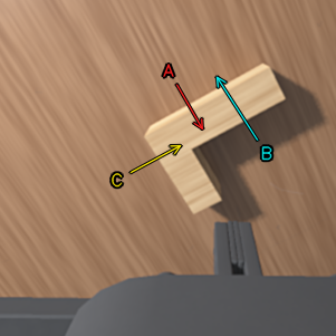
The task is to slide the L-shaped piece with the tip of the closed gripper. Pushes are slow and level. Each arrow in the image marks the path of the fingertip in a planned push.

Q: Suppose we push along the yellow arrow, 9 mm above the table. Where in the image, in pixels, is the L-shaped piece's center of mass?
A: (206, 133)

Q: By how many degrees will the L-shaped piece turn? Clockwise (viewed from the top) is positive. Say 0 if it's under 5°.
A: 0
